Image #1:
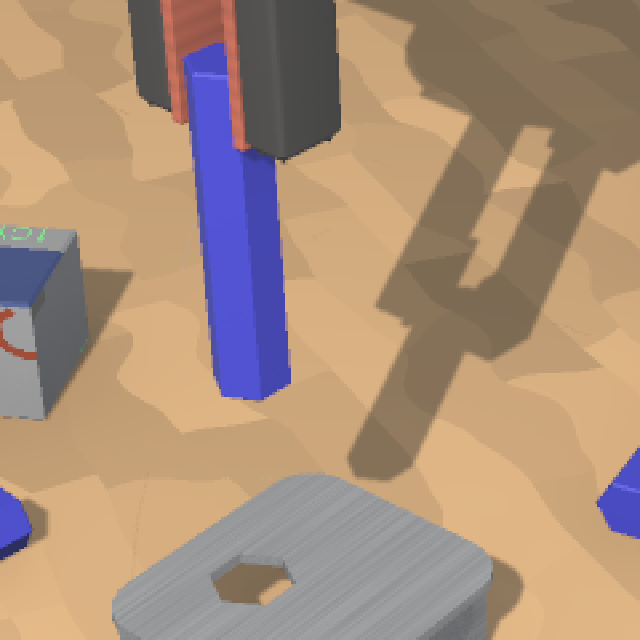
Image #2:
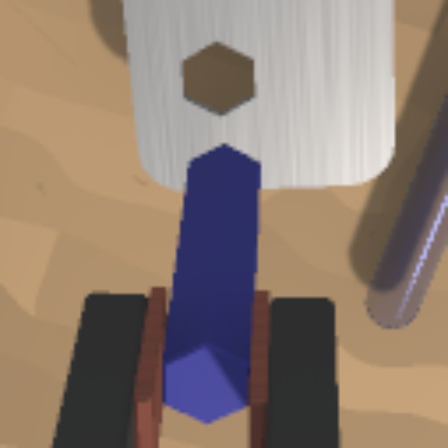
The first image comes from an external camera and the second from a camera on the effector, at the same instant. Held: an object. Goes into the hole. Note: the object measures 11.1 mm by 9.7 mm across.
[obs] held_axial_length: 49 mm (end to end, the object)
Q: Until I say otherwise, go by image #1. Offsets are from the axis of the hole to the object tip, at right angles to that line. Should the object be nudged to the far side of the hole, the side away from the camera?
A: Yes
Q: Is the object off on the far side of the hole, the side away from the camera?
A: No
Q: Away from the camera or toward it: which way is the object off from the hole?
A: toward
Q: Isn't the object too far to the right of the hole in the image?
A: Yes
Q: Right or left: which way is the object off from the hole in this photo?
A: It's off to the right.
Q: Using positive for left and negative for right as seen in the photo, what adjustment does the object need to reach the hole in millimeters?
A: +2.0 mm
